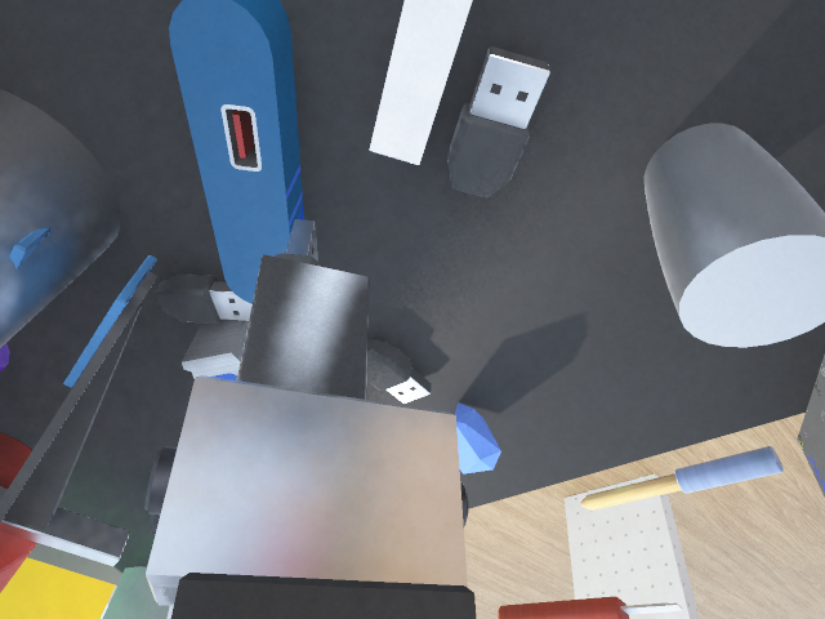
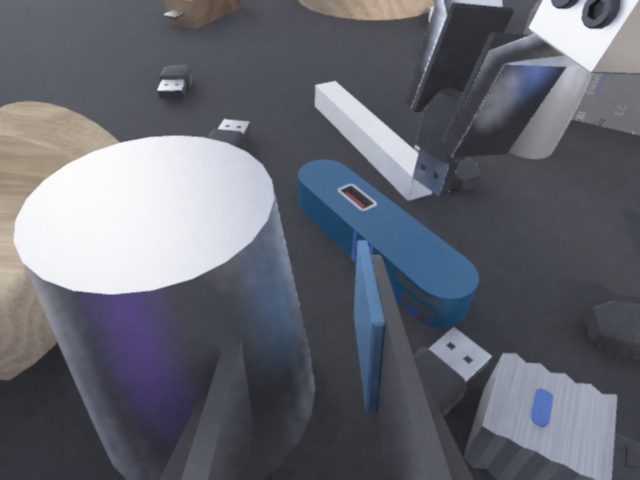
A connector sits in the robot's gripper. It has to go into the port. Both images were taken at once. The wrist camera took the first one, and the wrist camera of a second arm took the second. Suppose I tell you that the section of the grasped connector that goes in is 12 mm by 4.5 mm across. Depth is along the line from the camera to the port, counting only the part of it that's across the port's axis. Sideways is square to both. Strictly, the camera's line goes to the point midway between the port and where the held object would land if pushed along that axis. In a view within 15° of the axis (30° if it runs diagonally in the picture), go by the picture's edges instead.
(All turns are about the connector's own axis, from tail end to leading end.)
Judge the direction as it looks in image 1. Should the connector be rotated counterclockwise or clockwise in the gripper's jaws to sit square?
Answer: Clockwise

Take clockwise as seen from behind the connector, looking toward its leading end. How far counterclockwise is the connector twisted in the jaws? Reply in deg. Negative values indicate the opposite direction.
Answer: 15
